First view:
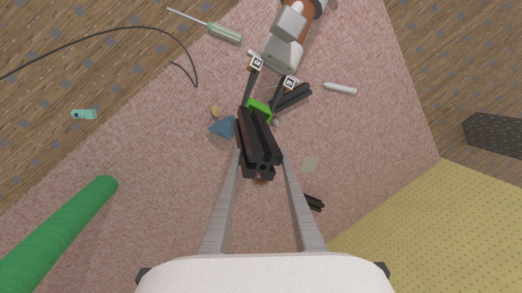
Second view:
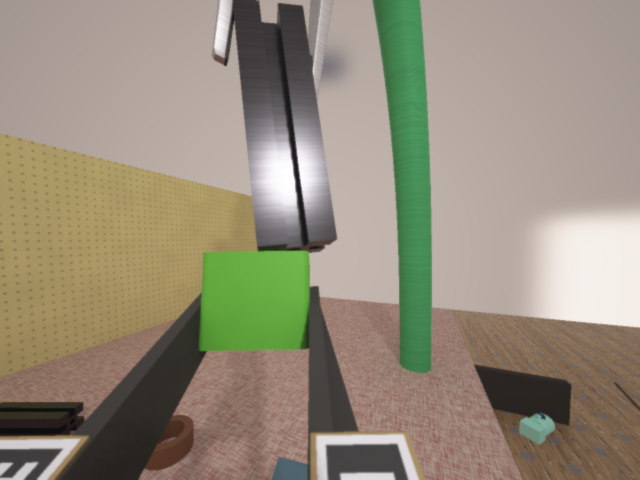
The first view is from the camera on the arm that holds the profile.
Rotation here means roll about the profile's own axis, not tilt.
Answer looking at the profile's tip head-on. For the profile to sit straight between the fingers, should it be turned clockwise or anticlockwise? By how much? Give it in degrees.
20° clockwise

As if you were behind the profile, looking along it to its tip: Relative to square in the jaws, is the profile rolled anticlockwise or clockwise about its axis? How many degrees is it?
20° clockwise

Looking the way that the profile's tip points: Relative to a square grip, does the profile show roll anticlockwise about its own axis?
no

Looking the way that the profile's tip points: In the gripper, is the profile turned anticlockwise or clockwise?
clockwise
